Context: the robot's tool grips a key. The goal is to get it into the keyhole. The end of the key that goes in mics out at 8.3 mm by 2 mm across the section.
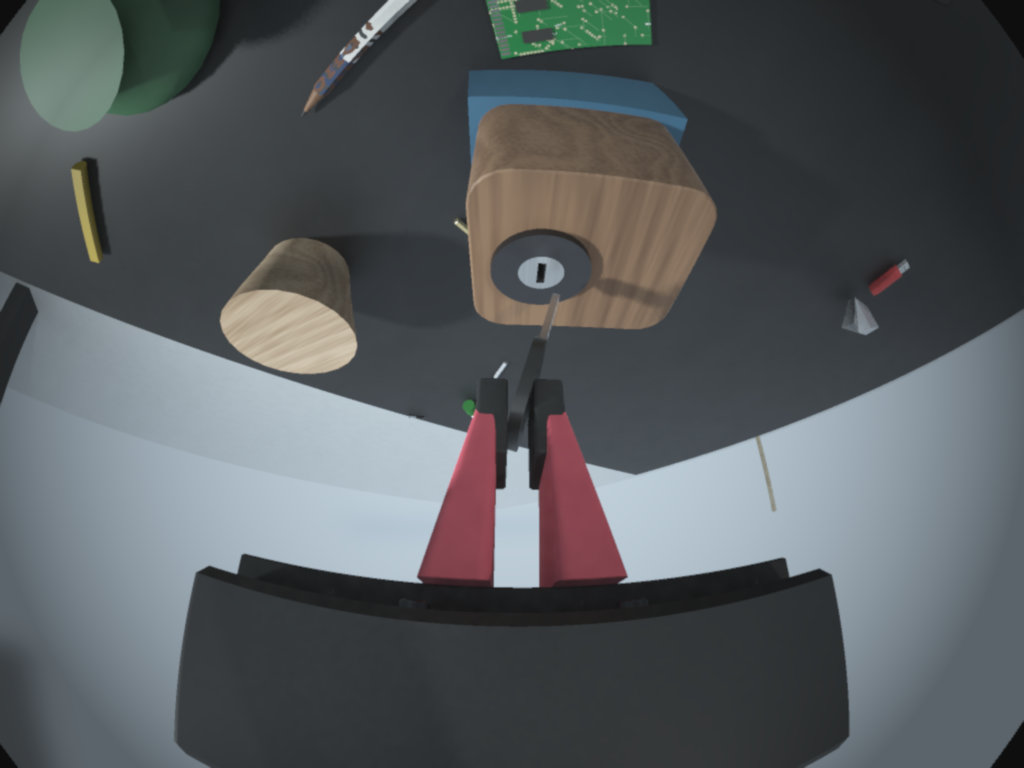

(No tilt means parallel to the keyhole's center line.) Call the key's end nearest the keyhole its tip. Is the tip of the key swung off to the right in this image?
Yes.

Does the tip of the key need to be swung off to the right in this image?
No.

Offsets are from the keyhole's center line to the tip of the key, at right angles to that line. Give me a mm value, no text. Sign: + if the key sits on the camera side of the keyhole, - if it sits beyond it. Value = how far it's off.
-4.0

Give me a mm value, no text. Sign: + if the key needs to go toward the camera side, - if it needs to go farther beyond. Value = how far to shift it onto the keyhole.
4.0

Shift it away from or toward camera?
Toward

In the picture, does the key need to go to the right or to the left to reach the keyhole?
It needs to go to the left.

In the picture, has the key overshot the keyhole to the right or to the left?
It has overshot to the right.

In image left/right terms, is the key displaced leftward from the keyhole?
No
